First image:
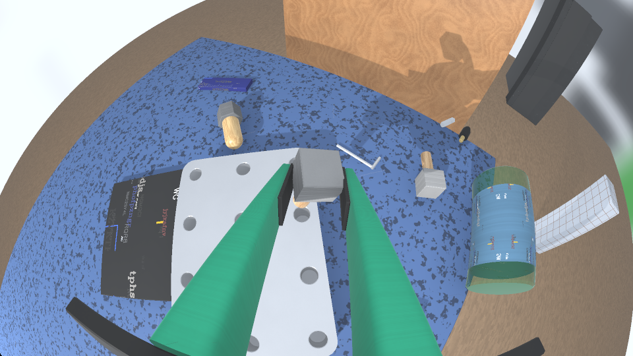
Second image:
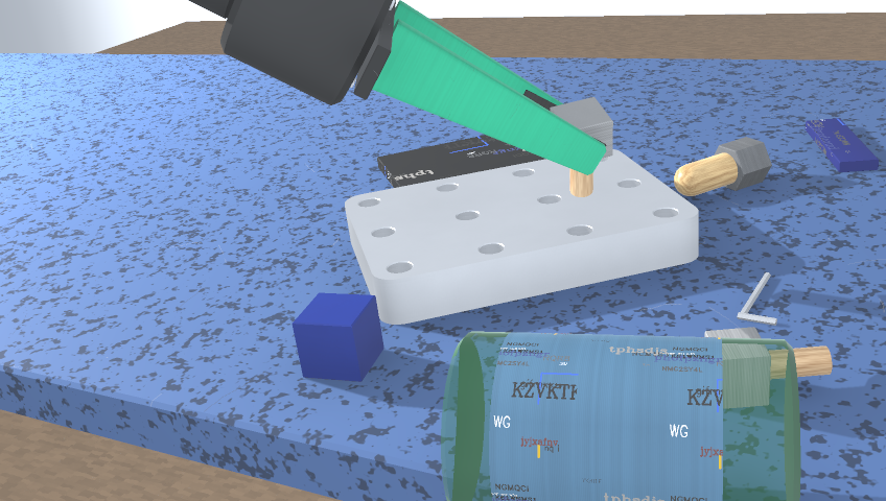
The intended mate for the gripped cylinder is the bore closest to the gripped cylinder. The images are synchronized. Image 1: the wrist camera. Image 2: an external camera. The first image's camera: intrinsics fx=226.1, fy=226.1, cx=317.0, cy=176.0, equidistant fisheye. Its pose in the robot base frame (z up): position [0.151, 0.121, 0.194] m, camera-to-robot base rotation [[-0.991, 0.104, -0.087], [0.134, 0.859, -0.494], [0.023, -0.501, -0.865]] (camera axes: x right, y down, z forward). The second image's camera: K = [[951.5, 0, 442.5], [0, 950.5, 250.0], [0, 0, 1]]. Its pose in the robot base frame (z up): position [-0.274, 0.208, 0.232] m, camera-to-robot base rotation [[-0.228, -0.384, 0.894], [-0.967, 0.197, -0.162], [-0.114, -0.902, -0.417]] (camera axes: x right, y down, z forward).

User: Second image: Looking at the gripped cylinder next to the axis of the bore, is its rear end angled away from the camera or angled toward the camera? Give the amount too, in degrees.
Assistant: 16° toward
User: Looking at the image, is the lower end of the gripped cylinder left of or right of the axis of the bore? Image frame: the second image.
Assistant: Right
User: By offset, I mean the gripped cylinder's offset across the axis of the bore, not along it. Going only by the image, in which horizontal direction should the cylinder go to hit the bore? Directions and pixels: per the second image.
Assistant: Leftward
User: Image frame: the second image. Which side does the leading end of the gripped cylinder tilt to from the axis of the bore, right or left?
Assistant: Left
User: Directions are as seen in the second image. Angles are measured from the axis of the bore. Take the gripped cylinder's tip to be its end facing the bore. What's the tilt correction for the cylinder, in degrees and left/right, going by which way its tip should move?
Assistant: 2° right
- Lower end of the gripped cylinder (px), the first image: (301,200)
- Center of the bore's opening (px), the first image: (301,213)
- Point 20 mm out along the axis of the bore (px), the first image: (300,203)
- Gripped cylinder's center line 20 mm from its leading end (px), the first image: (309,188)
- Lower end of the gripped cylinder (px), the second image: (581,190)
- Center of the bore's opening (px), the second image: (579,230)
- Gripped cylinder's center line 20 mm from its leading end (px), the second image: (581,158)
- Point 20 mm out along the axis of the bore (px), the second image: (577,193)
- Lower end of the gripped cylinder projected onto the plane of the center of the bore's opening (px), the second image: (583,229)
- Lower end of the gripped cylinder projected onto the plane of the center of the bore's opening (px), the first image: (302,211)
